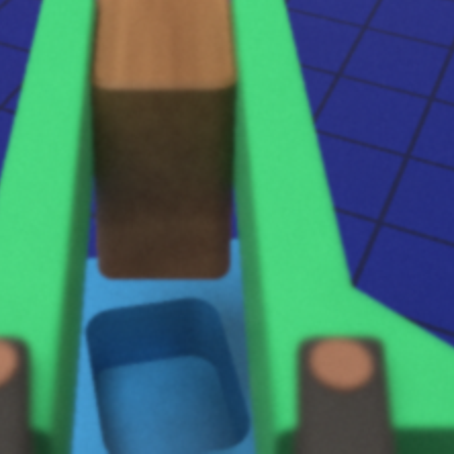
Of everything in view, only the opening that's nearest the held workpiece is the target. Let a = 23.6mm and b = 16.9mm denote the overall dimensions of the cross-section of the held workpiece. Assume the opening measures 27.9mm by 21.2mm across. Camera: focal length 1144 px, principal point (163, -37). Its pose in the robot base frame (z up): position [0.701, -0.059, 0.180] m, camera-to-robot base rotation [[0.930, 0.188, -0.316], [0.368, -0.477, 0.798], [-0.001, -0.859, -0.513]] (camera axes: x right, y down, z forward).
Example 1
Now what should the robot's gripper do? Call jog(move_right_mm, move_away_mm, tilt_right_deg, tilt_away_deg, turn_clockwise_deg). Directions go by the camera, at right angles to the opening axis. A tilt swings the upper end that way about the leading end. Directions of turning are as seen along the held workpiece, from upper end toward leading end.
jog(0.0, 0.0, 0, -1, -11)
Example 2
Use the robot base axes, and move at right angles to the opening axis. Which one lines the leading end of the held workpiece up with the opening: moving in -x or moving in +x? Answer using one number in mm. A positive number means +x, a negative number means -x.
0
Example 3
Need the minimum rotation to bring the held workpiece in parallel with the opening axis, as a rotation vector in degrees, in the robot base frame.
[1, 0, 0]
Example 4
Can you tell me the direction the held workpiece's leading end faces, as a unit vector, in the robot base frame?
[0.01, -0.02, -1.00]
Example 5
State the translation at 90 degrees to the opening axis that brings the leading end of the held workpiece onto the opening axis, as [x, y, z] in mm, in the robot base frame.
[0.0, 0.0, 0.0]
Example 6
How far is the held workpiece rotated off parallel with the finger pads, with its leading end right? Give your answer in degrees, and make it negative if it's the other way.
0
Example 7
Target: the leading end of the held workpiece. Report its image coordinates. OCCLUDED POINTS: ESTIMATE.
(164, 218)
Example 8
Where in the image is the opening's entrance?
(164, 374)
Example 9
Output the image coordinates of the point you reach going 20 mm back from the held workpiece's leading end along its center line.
(163, 98)
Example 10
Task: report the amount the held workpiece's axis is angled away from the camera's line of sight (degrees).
48
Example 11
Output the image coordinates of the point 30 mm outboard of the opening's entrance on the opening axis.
(164, 224)
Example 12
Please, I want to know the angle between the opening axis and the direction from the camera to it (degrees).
39
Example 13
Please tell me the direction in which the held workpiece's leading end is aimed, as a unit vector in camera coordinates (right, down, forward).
[0.00, 0.87, 0.50]
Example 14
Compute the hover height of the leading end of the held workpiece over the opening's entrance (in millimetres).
31
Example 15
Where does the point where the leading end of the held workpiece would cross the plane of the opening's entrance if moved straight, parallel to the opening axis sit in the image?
(164, 374)
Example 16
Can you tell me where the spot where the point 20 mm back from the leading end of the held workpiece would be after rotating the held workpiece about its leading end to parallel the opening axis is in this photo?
(163, 99)
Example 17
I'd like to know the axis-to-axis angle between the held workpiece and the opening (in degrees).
1
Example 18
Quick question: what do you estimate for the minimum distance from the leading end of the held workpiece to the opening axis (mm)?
0
